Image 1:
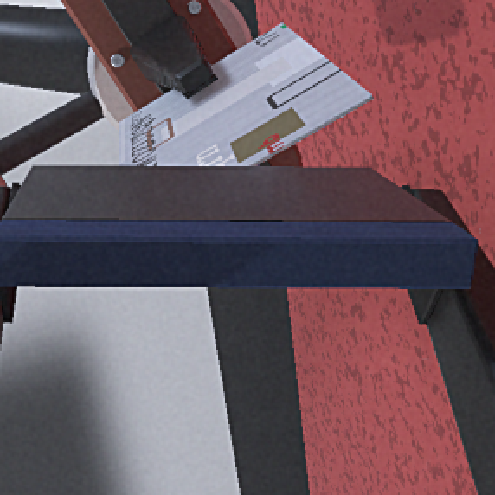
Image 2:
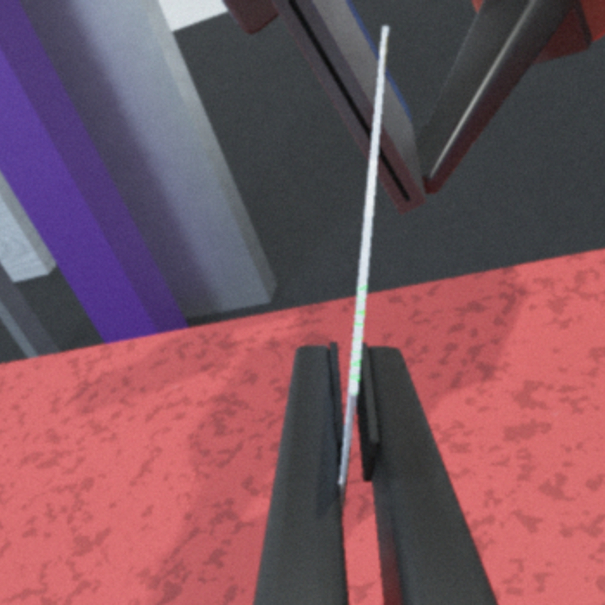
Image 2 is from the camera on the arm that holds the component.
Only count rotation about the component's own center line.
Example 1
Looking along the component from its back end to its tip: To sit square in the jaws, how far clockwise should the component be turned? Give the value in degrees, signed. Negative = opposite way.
2

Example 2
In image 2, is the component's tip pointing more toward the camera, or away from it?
Away

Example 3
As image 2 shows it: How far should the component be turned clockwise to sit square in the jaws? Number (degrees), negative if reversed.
2

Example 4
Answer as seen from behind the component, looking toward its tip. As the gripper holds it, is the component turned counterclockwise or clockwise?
Counterclockwise
